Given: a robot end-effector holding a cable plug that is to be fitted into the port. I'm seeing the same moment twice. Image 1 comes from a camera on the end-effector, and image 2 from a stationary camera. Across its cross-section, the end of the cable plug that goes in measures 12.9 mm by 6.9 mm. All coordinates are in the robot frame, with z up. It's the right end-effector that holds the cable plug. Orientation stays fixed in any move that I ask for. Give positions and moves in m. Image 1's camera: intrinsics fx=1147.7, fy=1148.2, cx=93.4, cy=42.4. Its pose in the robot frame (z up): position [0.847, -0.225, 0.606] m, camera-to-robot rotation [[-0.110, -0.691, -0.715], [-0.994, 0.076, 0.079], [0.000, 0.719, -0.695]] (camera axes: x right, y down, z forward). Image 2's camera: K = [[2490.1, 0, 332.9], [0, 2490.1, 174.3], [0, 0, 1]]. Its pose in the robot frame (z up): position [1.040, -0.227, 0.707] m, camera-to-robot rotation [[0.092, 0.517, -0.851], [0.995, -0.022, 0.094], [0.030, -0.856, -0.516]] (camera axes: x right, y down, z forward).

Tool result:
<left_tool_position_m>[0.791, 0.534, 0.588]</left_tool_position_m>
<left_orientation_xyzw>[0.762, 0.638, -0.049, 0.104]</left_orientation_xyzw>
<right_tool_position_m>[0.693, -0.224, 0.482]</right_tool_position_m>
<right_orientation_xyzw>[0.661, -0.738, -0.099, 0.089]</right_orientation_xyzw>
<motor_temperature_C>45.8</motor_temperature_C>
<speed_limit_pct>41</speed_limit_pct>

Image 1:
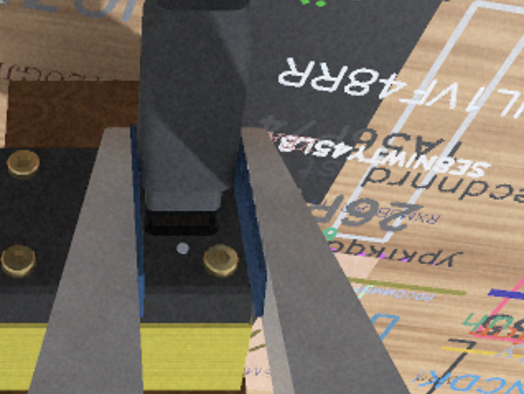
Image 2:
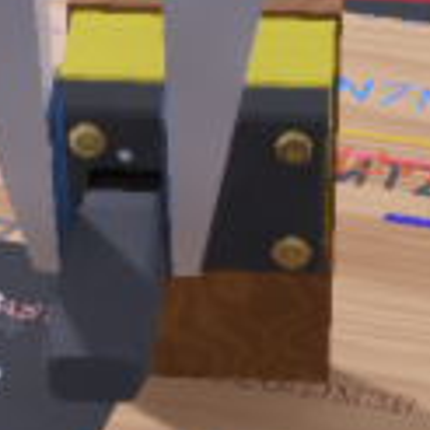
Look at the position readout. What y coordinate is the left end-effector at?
0.534
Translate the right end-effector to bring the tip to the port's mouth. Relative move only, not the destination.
[-0.007, 0.001, 0.000]
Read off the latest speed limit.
41%
